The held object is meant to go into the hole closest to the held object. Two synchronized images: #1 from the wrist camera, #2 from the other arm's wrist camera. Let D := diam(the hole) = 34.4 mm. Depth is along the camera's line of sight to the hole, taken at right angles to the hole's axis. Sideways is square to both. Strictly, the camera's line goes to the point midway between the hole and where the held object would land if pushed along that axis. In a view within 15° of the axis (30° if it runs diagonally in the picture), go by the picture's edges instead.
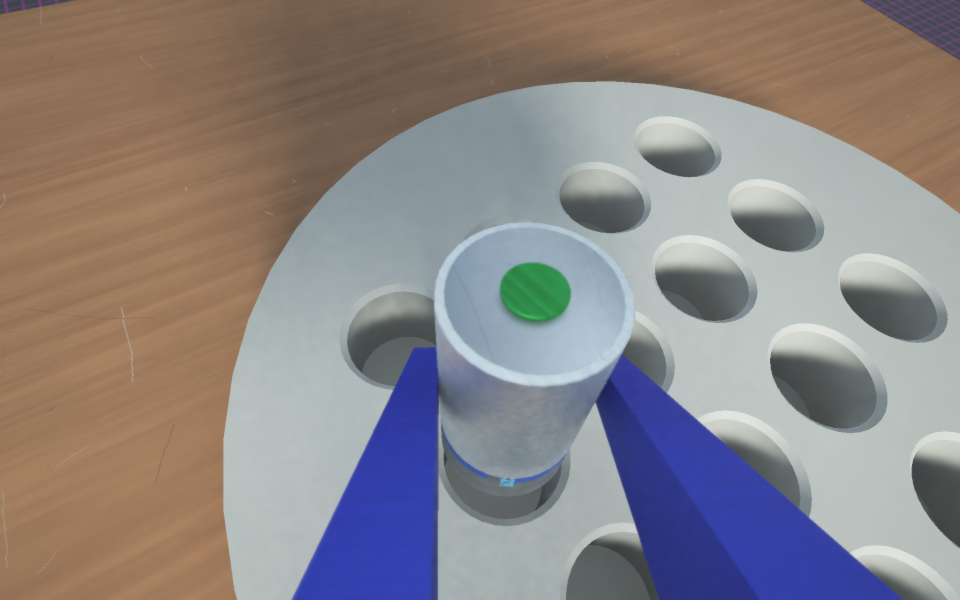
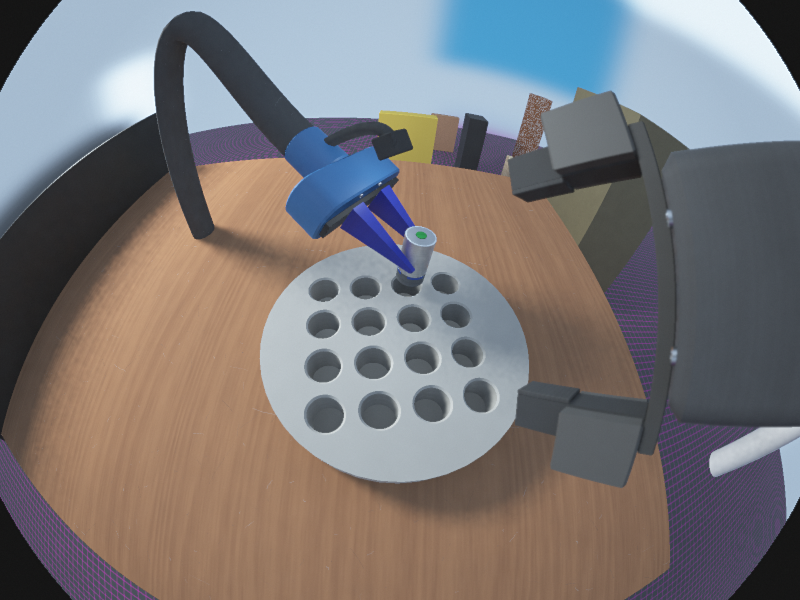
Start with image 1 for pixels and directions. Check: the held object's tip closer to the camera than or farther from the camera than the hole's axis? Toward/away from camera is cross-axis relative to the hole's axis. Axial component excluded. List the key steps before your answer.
Image 1: tip at (504, 431), hole at (503, 452)
Image 2: tip at (409, 276), hole at (406, 284)
Let g be the gap along the axis, d the offset away from image 1's camera, and s the offset to the right in image 1
s ≈ -2.0 mm
In image 1 it looks 4.9 mm out along the axis: 0.28 g + 0.96 d + 0.02 s = 4.9
In image 2 it looks 10.2 mm out along the axis: 0.68 g - 0.54 d - 0.49 s = 10.2
Solving: g = 14.3 mm, d = 1.0 mm
=> Farther
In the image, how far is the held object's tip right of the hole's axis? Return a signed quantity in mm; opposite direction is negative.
-2.0
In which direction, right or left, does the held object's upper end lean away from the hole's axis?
Left
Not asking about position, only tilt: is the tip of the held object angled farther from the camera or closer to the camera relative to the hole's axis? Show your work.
If it were straight, the held object would be seen about 18° from end-on
It's seen about 22° from end-on
Its upper end leans 22 - 18 = 4° farther from the camera, so its tip points closer to the camera
=> Closer
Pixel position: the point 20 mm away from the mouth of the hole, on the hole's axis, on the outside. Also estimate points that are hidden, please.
(512, 431)
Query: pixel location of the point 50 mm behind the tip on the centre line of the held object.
(526, 329)
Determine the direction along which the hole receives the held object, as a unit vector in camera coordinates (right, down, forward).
[-0.07, 0.52, 0.85]
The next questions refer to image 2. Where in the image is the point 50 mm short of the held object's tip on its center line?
(418, 243)
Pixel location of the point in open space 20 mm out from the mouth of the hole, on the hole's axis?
(408, 273)
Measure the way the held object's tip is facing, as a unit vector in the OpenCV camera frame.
[-0.16, 0.63, 0.76]
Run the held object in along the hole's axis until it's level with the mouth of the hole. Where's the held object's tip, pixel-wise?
(408, 284)
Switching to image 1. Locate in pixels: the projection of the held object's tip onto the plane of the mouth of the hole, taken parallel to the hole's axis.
(498, 446)
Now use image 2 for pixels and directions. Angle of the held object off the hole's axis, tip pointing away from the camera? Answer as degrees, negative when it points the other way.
0
